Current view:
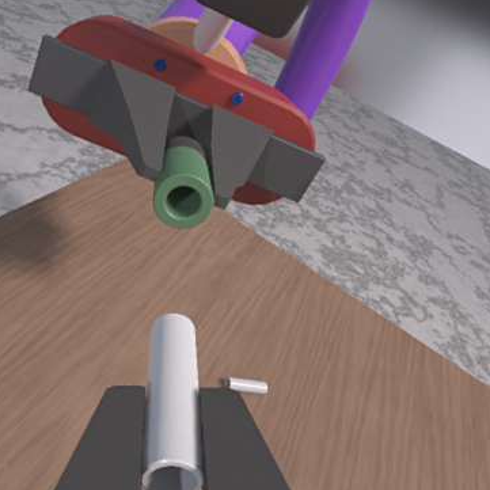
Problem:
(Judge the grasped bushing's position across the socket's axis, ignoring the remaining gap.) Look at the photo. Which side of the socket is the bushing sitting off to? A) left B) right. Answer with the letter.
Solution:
A
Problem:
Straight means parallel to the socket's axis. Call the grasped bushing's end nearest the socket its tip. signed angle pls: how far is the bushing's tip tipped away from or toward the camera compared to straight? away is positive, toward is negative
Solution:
+2°
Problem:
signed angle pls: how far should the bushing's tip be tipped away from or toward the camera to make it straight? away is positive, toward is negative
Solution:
-2°
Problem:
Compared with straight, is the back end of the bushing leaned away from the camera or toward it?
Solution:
Toward the camera
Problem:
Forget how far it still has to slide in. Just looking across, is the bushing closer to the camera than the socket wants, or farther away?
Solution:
farther away
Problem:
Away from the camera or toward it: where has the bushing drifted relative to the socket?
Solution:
Away from it
